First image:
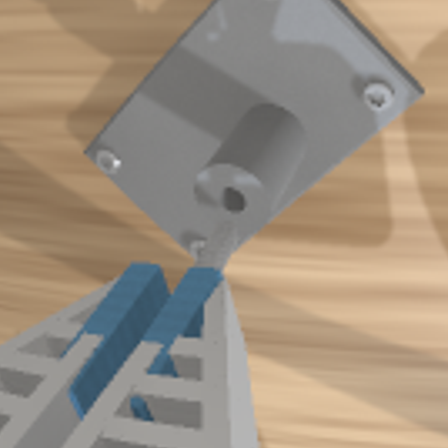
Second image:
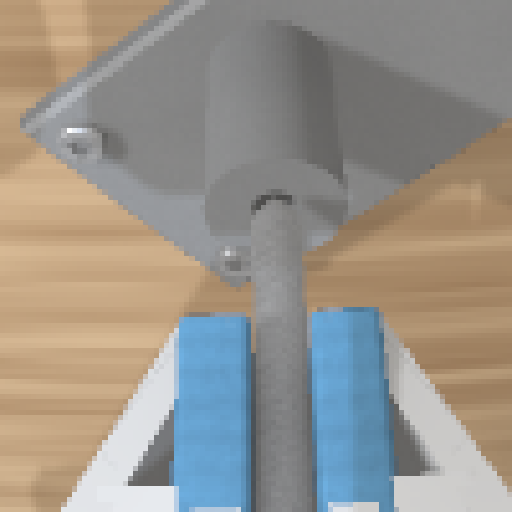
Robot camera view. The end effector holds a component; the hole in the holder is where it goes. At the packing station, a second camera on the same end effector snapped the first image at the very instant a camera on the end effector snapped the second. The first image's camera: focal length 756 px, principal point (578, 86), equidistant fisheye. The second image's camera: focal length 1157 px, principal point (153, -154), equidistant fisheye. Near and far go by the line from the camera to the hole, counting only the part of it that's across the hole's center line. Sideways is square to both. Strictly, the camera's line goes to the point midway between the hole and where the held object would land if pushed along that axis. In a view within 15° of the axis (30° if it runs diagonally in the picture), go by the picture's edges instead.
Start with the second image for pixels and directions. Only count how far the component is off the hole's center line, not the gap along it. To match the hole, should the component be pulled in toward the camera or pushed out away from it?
Pushed out

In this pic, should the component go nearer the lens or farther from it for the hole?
Farther

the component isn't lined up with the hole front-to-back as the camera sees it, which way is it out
forward, toward the camera

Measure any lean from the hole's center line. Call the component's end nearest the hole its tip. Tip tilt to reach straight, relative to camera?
3° toward the camera.
